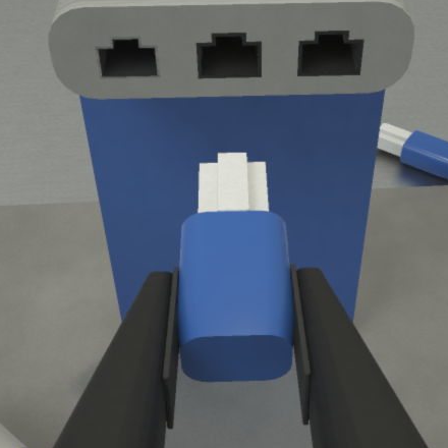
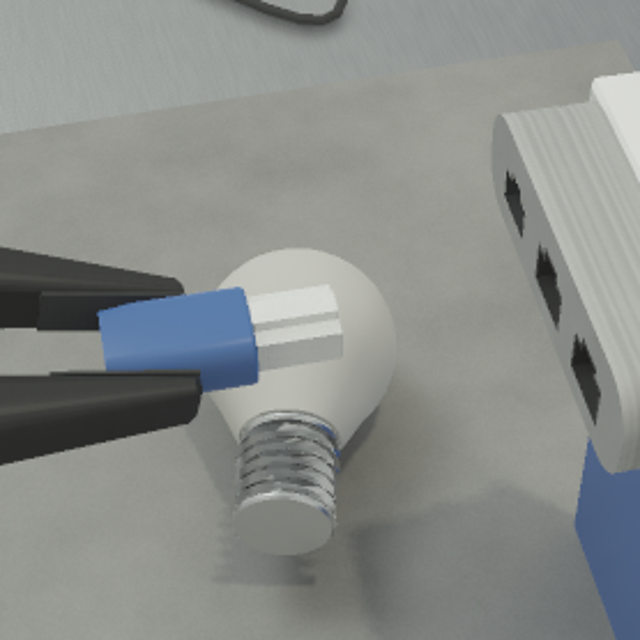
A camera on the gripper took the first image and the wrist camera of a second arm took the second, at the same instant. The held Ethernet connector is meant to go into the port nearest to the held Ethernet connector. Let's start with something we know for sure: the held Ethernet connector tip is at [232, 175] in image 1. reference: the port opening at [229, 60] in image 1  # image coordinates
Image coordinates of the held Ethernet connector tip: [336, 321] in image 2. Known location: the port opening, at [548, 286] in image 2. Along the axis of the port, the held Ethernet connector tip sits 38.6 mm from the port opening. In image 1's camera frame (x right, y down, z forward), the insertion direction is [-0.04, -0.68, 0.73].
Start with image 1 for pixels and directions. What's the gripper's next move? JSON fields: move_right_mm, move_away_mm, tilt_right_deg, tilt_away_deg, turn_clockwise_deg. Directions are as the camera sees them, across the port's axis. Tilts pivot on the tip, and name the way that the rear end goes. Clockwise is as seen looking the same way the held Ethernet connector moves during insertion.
{"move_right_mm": 0.0, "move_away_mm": 0.0, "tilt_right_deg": 0, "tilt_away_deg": 0, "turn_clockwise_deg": 0}
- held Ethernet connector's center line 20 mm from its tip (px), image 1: [234, 256]
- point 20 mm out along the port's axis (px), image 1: [230, 114]
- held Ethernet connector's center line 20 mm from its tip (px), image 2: [222, 339]
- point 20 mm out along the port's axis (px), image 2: [439, 304]
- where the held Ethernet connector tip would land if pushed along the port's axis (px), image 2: [548, 286]
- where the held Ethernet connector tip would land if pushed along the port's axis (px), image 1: [229, 60]
